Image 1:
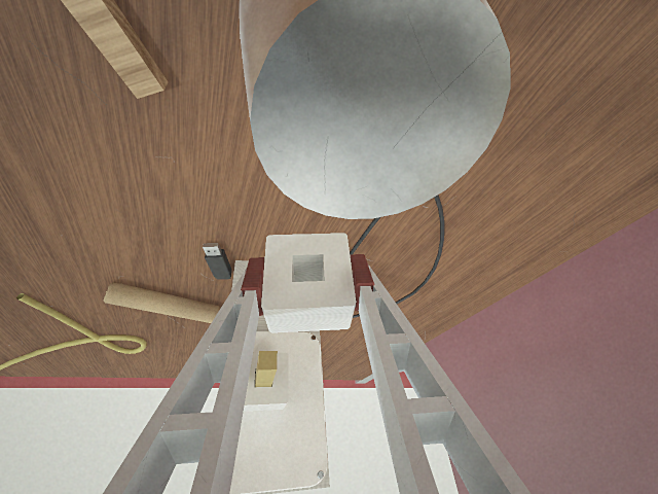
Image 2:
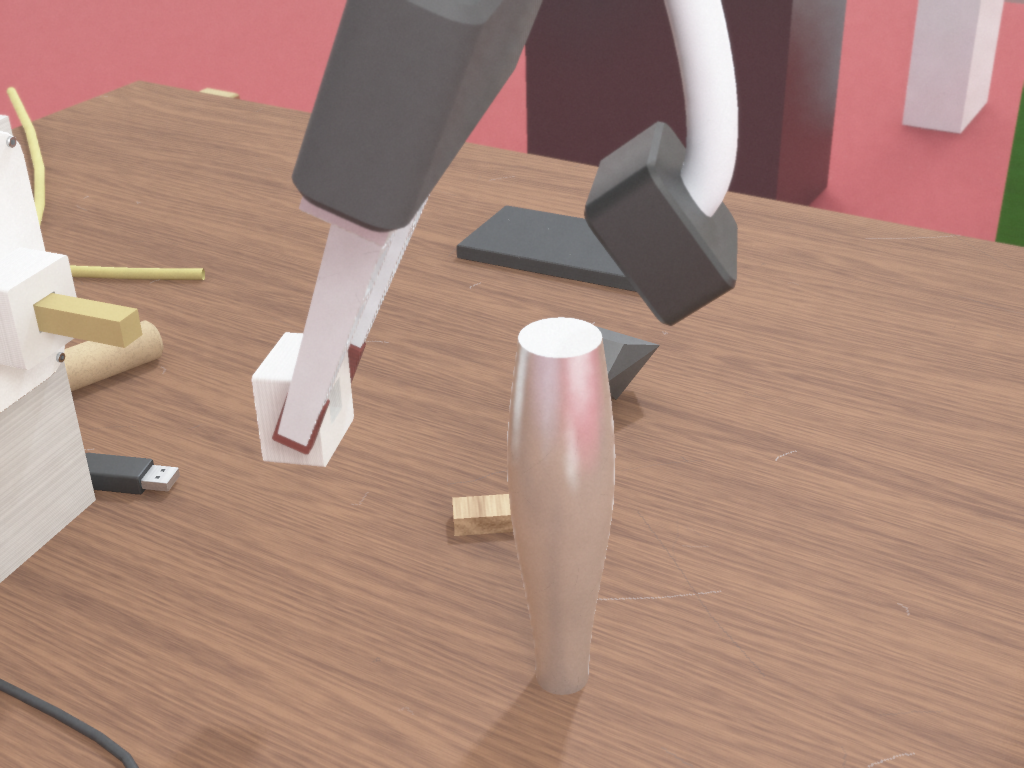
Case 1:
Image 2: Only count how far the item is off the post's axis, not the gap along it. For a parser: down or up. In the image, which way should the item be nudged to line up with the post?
up

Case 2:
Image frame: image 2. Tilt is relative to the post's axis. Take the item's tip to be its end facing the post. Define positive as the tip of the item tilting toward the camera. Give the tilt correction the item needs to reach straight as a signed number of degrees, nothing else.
-9

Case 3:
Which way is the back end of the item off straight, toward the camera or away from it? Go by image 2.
Away from the camera, by 9°.

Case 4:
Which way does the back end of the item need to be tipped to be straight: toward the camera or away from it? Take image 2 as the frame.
The back end needs to be tipped toward the camera.

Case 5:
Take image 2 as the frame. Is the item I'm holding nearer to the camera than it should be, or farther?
It's nearer than it should be.

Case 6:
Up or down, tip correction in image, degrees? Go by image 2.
Up 6°

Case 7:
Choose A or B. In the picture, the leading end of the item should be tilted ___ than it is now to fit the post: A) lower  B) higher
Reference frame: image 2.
B

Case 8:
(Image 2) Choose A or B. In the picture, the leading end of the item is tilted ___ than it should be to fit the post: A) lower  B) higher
A
